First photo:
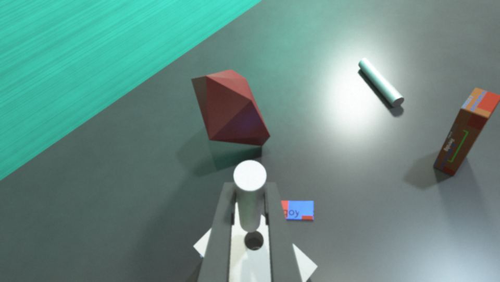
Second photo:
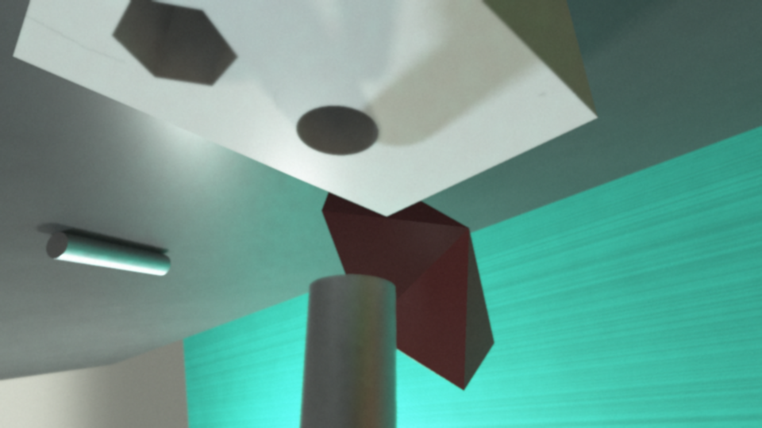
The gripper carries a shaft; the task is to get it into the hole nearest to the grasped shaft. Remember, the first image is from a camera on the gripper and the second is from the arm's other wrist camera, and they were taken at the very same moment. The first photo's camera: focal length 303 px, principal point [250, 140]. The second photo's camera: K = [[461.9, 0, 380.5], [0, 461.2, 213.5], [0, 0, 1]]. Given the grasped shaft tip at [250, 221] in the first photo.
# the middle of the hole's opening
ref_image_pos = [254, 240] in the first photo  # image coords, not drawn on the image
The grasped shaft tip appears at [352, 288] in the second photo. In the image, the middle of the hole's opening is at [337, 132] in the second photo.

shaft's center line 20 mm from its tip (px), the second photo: [348, 422]
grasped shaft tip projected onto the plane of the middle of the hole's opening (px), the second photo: [356, 154]
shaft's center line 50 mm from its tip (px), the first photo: [250, 197]
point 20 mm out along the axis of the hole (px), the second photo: [332, 235]
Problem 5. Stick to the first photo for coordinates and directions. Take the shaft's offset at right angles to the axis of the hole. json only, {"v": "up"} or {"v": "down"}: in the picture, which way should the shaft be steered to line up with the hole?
{"v": "down"}
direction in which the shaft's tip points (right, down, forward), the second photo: [0.00, -0.89, 0.45]
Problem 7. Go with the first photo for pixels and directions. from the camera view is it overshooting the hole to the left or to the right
to the left
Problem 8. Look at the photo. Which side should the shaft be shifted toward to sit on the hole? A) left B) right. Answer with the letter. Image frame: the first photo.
B
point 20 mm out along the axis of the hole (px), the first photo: [254, 234]
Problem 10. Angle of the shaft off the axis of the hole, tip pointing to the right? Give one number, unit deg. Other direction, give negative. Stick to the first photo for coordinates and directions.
0
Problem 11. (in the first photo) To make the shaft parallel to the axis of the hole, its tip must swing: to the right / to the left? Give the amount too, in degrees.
0°
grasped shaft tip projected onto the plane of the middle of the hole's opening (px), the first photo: [250, 230]
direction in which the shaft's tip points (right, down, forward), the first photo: [0.00, 0.49, 0.87]
